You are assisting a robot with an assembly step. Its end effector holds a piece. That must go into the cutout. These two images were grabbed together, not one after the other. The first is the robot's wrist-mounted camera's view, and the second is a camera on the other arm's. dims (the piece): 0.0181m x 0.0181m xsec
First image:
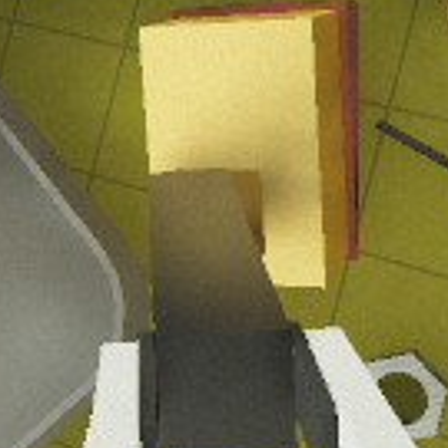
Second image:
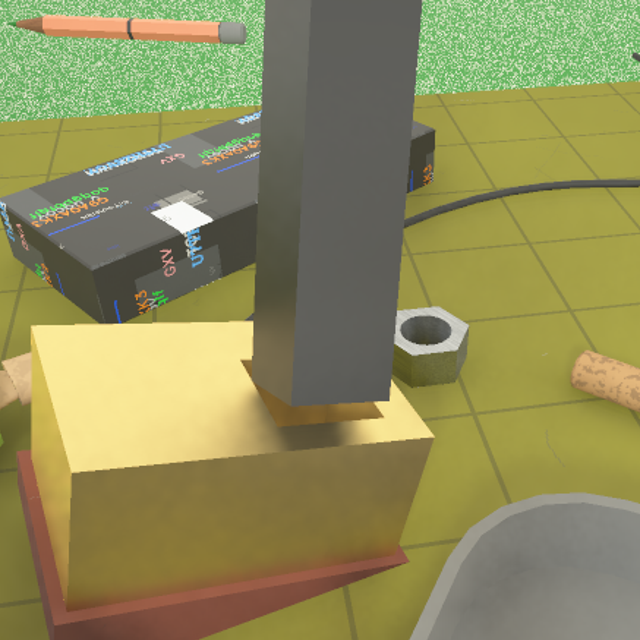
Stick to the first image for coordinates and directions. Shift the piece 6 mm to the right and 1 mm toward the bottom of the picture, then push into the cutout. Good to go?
No. Swing the piece's back end 21° to the left, pivoting on its tip. Then make that move, and push it straight in.
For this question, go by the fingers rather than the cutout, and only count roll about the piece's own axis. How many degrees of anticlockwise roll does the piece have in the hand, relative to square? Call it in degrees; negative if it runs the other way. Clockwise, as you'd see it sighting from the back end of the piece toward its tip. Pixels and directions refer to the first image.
0
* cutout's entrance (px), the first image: (220, 212)
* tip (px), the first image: (188, 207)
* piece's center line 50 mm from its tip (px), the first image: (202, 273)
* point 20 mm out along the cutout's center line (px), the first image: (193, 234)
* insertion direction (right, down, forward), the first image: [0.38, -0.16, 0.91]
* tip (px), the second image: (319, 390)
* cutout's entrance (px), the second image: (311, 388)
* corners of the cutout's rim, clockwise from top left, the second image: (240, 359), (340, 355), (384, 417), (277, 426)
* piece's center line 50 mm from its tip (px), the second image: (337, 82)
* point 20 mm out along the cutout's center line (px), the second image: (333, 291)
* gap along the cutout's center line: 4 mm
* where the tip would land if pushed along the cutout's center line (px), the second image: (314, 409)
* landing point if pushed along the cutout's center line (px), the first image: (194, 203)
